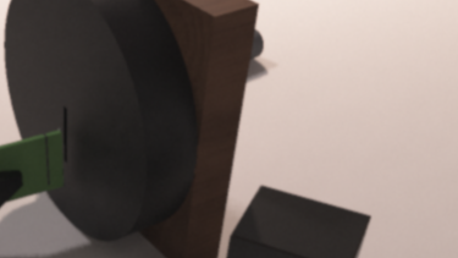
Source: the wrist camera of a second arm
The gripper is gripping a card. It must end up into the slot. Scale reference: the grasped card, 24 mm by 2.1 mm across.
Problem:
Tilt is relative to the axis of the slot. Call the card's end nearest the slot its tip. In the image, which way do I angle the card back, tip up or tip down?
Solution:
Tip up

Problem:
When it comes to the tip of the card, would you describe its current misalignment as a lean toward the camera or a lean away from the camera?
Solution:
Toward

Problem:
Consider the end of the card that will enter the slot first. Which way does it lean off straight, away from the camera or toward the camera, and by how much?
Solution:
Toward the camera, 4.6°

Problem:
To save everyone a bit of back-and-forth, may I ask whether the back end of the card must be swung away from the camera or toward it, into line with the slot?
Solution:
Toward

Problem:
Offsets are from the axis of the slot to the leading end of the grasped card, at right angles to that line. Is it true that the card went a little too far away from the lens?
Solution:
Yes

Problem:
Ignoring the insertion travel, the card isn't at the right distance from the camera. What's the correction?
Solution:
Bring it closer to the camera.

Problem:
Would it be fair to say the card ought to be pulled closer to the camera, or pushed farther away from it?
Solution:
pulled

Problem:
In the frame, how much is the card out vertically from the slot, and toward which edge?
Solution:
8.0 mm, toward the bottom edge

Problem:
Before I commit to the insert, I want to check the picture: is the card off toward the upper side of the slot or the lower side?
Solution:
It's off toward the lower side in the picture.
